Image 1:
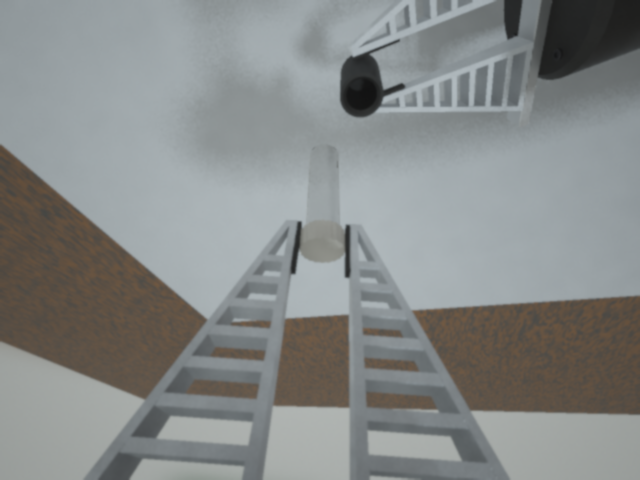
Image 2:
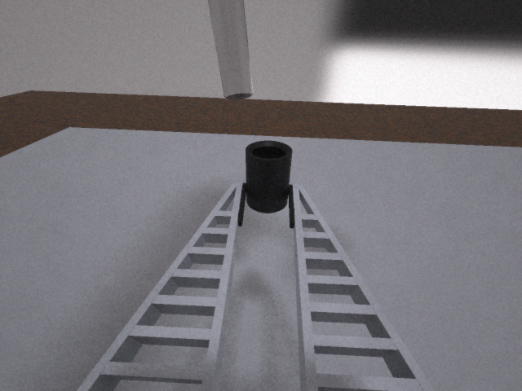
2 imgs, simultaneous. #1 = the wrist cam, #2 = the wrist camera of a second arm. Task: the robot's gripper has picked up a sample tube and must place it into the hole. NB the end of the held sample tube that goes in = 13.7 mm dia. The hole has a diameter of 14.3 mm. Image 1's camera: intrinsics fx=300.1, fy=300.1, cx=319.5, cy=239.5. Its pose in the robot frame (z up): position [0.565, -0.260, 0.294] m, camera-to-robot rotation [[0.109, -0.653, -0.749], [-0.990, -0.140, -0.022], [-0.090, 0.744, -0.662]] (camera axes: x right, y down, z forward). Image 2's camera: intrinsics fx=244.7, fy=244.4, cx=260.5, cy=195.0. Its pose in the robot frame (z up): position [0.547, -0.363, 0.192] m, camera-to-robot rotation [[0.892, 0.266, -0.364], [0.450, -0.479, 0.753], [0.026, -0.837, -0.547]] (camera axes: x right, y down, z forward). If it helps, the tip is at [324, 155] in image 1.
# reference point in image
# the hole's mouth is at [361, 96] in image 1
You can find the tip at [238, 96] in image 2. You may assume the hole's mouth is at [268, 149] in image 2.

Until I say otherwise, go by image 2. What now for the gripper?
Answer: Tilt the sample tube's rear end 6 degrees right, pivoting on its tip. Move the sample tube 13.4 mm right and 22.9 mm closer to the camera. Then push it straight in.
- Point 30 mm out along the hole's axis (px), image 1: [364, 128]
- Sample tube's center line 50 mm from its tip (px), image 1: [322, 239]
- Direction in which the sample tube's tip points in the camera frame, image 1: [0.02, -0.81, 0.59]
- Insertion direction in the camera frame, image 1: [0.06, -0.74, 0.67]
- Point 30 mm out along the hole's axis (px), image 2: [271, 72]
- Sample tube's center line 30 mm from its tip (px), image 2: [228, 17]
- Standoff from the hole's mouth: 16.4 mm
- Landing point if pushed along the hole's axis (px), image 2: [240, 130]
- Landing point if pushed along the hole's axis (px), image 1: [325, 137]
